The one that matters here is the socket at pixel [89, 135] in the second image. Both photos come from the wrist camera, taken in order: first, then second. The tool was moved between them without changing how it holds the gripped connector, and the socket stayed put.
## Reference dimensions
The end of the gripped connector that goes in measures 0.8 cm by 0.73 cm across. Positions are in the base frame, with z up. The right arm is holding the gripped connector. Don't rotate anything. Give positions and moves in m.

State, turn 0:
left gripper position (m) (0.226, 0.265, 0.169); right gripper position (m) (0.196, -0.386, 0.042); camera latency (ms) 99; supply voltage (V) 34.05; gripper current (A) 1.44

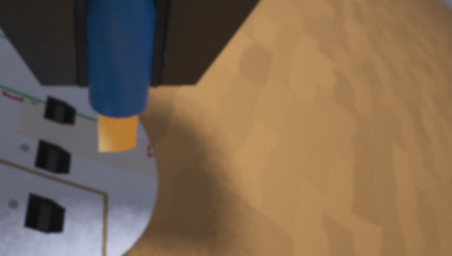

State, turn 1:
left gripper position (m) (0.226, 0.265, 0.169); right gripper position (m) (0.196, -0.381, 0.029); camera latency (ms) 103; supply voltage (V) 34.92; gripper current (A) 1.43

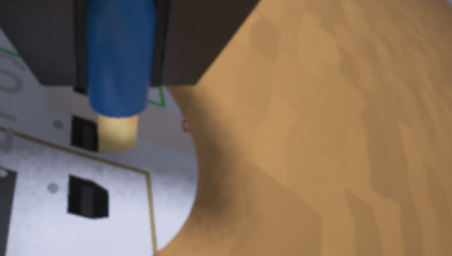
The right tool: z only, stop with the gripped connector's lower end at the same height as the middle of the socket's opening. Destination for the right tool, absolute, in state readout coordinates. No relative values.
(0.196, -0.381, 0.027)
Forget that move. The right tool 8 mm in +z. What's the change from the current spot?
(0.000, 0.000, 0.008)
